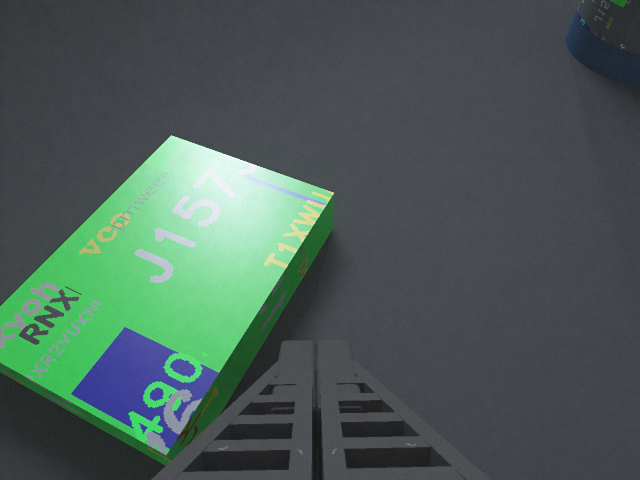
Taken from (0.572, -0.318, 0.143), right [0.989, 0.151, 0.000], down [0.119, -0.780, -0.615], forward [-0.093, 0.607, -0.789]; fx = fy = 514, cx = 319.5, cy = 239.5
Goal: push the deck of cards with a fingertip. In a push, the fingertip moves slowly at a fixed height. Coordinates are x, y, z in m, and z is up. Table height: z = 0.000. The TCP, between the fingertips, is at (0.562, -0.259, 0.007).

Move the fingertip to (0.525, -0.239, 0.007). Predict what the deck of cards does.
It slides along with almost no turn.

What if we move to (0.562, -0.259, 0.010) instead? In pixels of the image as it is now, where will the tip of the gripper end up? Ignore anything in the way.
(316, 364)

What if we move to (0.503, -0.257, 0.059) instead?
(46, 221)

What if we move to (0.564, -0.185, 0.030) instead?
(354, 134)
